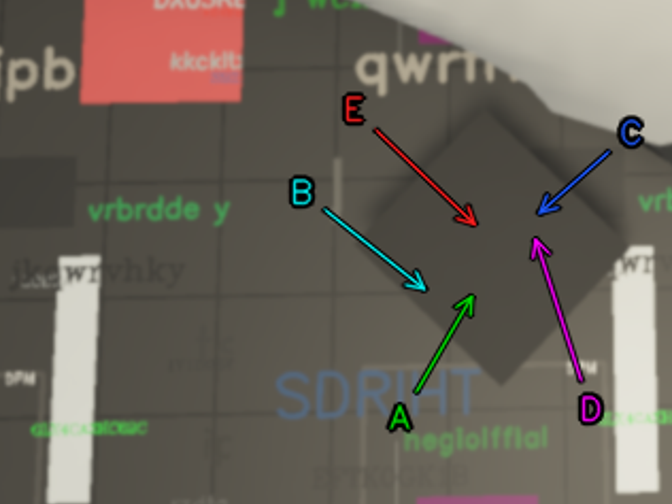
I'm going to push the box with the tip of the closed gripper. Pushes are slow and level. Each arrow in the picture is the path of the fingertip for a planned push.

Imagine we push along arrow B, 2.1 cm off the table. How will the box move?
It slides, and turns counterclockwise by about 25° (seen from above).
